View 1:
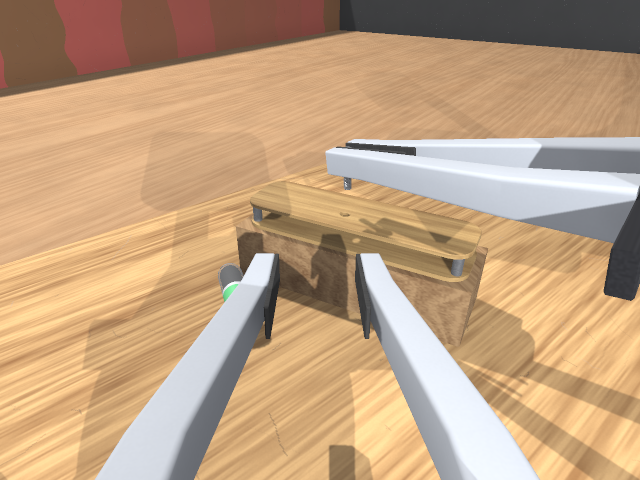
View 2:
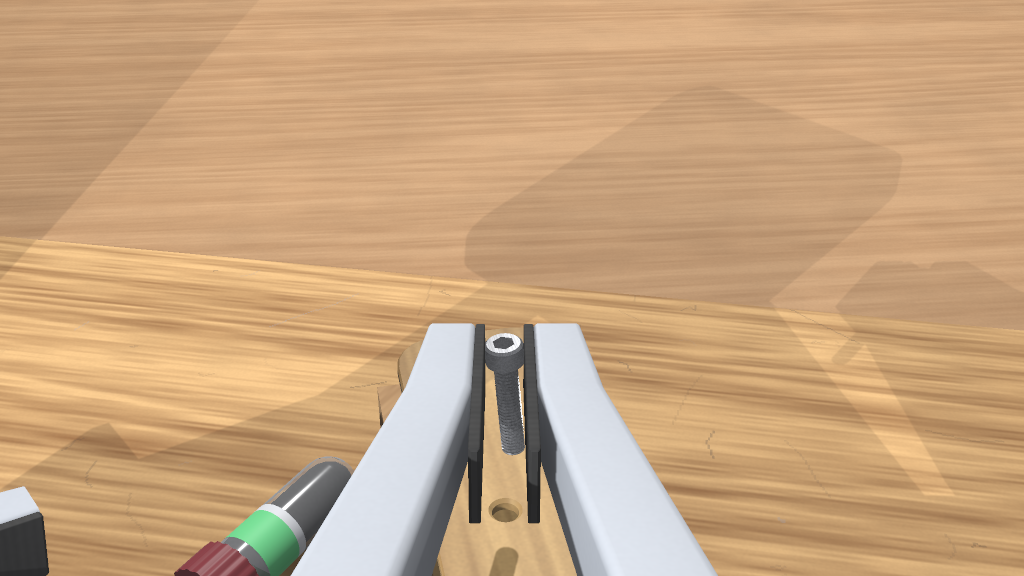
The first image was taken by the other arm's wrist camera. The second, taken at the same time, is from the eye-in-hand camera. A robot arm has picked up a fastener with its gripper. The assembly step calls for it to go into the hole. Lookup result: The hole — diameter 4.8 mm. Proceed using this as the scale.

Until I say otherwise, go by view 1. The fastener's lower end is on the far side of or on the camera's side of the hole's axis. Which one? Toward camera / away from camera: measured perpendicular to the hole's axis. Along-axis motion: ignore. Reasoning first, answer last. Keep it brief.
View 1: tip at (347, 188), hole at (345, 213)
View 2: tip at (513, 448), hole at (505, 509)
Let g be the gap along the axis, d the offset away from view 1's camera, and s the offset to the right in view 1
s ≈ 0.7 mm
In view 1 it looks 12.9 mm out along the axis: 0.88 g + 0.47 d = 12.9
In view 2 it looks 1.3 mm across the axis (right is positive): 0.81 d + 0.59 s = 1.3
Solving: g = 14.1 mm, d = 1.1 mm
Final answer: far side
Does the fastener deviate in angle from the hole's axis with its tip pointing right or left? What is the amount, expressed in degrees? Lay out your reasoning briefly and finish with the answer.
Tip at (347, 188)
10 mm back along its center line: (347, 170)
If it were straight, that would be at (348, 170)
The difference has a component of 1.0 px left
At about 2.03 px/mm, that's 1.0 / 2.03 = 0.5 mm
Its top leans asin(0.5 / 10) = 3° that way, so its tip points right
Final answer: 3° right
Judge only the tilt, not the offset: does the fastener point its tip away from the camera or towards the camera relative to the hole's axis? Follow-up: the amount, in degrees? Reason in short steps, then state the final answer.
Tip at (347, 188)
10 mm back along its center line: (347, 170)
If it were straight, that would be at (348, 170)
The difference has a component of 0.5 px towards the camera
At about 0.78 px/mm, that's 0.5 / 0.78 = 0.6 mm
Its top leans asin(0.6 / 10) = 3° that way, so its tip points away from the camera
Final answer: 3° away
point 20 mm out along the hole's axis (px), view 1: (346, 178)
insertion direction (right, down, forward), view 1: [0.00, 0.86, 0.52]
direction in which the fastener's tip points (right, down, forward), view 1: [0.05, 0.82, 0.57]
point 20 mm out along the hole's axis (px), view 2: (505, 420)
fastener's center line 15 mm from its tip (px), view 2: (506, 375)
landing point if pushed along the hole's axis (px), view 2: (513, 509)
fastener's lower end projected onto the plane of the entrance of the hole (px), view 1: (346, 213)
